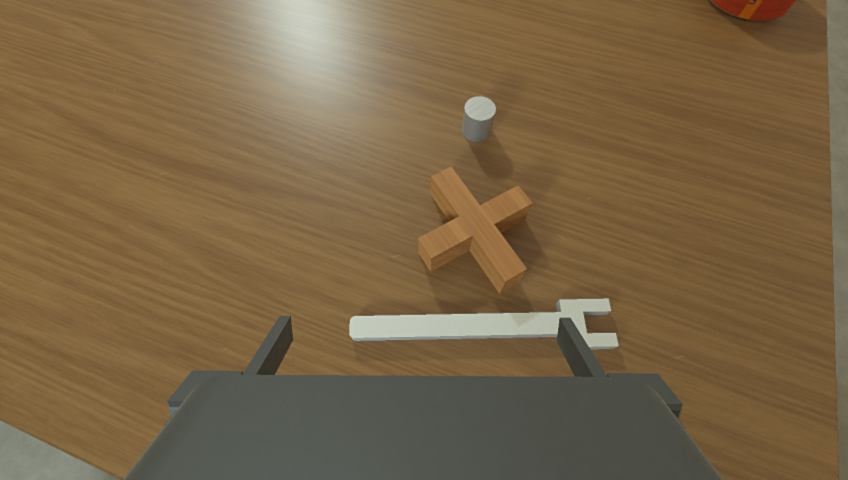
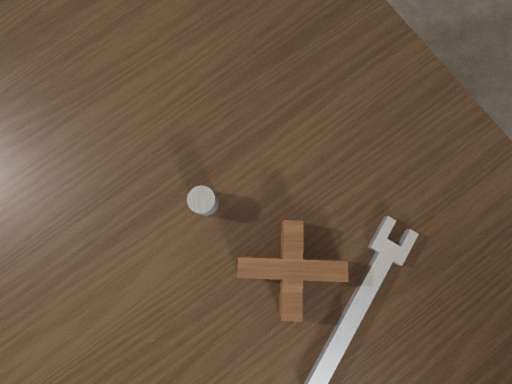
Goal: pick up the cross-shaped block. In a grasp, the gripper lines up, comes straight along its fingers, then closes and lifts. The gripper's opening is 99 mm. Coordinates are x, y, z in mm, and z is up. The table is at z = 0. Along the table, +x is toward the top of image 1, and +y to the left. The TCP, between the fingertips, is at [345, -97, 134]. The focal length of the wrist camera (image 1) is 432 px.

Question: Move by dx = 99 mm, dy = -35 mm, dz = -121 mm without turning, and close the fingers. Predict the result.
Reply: It's held firmly, and lifts cleanly.
